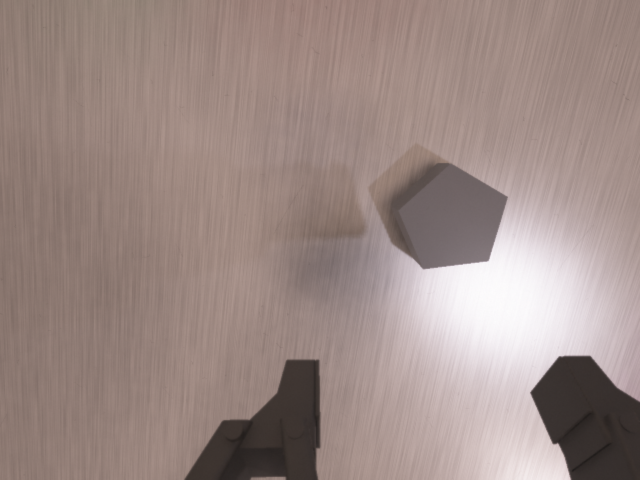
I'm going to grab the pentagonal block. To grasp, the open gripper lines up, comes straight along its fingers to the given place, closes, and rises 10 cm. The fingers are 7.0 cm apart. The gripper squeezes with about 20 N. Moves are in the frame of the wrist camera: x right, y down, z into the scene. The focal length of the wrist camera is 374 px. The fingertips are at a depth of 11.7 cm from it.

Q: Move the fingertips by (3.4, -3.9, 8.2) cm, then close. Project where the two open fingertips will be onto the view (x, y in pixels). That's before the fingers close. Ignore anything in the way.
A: (384, 247) and (515, 246)

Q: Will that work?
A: Yes.
